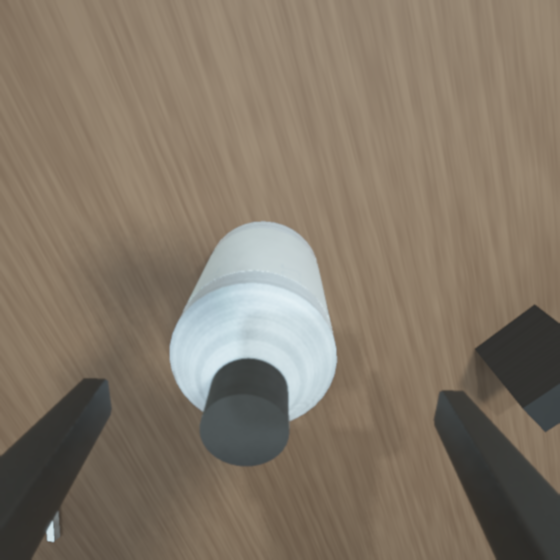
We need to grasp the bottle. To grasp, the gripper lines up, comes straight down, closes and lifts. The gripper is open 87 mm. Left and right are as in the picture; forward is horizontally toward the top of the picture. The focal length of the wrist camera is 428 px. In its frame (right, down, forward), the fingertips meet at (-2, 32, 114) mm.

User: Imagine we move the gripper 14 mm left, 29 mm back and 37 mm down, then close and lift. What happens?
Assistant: It's held firmly, and lifts cleanly.
